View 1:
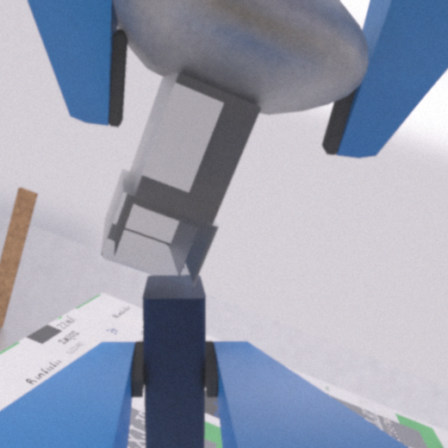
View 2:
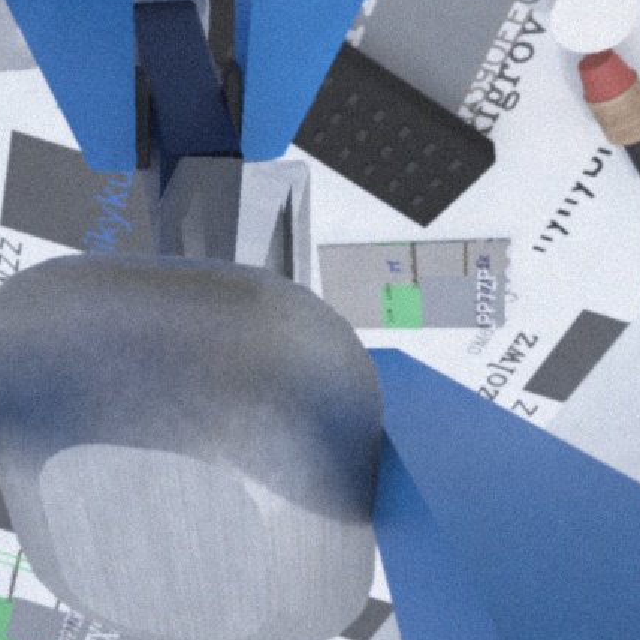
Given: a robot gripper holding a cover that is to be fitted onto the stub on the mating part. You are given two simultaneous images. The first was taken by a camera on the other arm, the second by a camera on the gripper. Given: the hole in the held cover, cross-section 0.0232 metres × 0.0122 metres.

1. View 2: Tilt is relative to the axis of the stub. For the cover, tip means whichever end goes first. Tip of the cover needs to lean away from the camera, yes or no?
No

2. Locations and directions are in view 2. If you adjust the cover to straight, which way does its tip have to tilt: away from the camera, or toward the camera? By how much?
Toward the camera, 11 degrees

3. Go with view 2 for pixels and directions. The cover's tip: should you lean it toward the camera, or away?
toward

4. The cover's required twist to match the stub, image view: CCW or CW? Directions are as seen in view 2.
CW

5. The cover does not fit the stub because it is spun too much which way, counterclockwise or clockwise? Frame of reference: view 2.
counterclockwise

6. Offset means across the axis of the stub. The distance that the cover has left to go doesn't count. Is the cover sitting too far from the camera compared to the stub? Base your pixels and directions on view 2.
Yes

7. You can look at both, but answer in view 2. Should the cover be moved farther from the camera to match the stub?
No

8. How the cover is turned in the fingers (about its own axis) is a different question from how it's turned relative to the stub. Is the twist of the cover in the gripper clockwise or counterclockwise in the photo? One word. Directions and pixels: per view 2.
counterclockwise

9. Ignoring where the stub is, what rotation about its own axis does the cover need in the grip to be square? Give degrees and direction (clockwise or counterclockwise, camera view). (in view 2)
7° clockwise

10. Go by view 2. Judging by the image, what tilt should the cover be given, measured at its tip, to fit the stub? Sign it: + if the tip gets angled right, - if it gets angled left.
-19°

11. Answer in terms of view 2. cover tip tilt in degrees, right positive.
19

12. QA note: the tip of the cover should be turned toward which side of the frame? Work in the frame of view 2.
Left

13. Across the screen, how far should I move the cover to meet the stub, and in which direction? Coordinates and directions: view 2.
5.5 mm to the left
